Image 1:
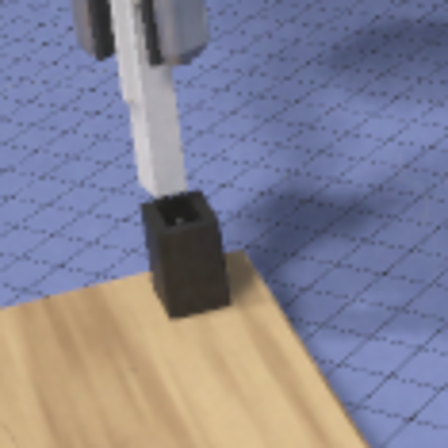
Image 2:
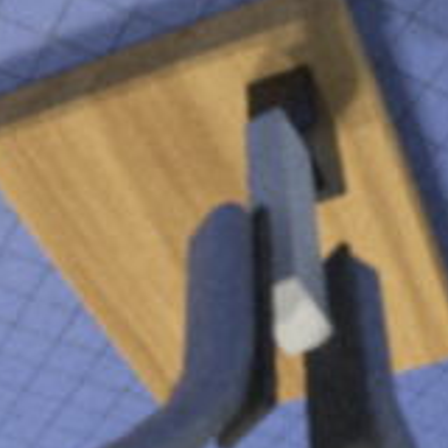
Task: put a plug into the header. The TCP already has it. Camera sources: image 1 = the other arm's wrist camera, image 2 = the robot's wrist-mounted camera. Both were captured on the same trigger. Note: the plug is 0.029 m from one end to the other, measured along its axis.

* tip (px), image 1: (163,189)
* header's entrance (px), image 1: (179,212)
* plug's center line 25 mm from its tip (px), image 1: (140,12)
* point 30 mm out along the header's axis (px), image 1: (149,2)
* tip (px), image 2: (276,137)
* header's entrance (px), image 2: (299,172)
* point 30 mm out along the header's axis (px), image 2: (320,376)
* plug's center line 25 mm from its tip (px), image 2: (289,286)
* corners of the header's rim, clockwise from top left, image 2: (269,156), (308,143), (328,187), (290,199)
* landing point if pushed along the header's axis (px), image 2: (276,133)
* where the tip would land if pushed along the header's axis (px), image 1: (164,194)
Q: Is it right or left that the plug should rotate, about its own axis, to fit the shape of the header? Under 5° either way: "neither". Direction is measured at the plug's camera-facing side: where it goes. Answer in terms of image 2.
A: right
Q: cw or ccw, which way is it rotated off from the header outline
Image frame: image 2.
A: ccw
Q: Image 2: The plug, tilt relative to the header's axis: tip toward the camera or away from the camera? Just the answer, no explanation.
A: away
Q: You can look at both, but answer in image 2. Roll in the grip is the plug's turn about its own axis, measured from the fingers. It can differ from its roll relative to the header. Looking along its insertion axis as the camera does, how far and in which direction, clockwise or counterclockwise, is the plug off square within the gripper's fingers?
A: It's 30° clockwise off square in the fingers.
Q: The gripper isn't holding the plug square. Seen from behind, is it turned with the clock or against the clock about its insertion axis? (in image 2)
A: It's turned with the clock.
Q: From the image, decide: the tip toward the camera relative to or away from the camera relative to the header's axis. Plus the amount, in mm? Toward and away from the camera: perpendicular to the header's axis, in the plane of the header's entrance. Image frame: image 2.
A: toward, 6.3 mm
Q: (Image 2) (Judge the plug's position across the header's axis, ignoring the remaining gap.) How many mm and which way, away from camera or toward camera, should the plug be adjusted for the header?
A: 6.3 mm away from the camera.
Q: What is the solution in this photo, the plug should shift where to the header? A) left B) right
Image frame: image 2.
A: B
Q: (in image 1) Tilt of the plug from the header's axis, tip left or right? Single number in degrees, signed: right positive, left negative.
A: -1
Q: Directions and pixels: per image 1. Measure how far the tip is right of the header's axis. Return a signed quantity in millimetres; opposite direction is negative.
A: -1.6
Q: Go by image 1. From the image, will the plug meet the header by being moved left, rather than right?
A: No
